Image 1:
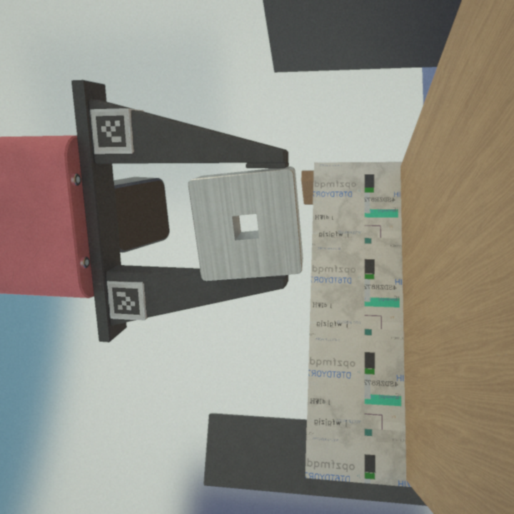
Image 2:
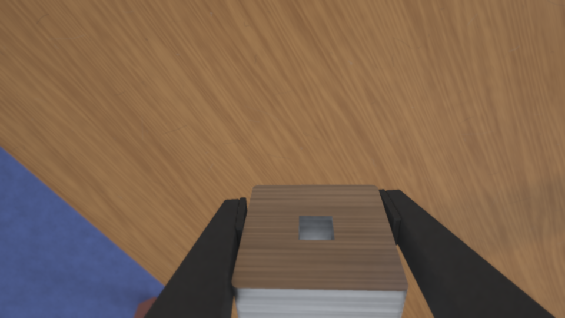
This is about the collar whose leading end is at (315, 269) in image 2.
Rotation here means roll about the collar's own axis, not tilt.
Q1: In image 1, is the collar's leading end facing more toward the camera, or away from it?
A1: Toward

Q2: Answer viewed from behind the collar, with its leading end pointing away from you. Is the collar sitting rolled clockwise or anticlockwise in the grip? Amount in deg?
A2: Clockwise, 5 deg

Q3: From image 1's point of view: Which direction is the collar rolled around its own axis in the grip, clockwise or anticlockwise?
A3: Anticlockwise

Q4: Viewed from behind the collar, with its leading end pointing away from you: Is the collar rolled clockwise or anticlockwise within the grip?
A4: Clockwise

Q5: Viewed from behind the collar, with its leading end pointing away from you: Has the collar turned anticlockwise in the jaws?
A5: No
